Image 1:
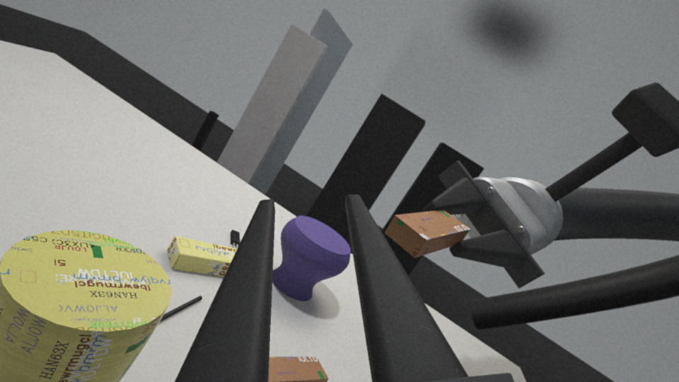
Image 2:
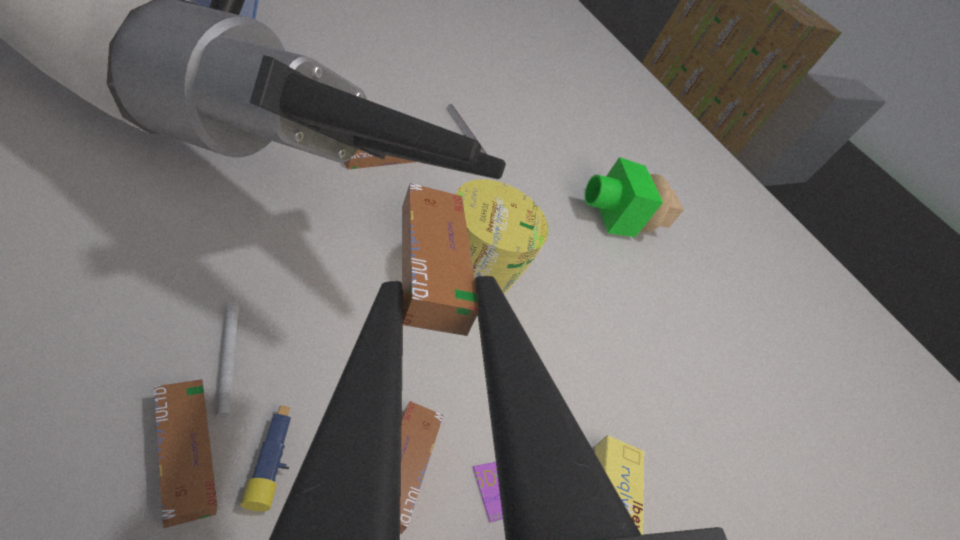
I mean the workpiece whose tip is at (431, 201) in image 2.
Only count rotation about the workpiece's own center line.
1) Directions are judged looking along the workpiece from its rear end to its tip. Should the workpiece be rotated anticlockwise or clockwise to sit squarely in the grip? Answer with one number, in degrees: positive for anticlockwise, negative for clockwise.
20
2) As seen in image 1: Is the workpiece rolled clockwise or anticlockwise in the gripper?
anticlockwise
